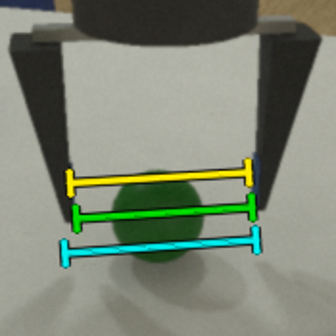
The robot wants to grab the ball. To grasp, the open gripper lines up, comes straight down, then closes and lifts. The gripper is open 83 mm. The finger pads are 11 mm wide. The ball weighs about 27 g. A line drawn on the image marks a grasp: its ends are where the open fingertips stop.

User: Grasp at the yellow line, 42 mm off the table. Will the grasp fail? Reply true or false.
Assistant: true
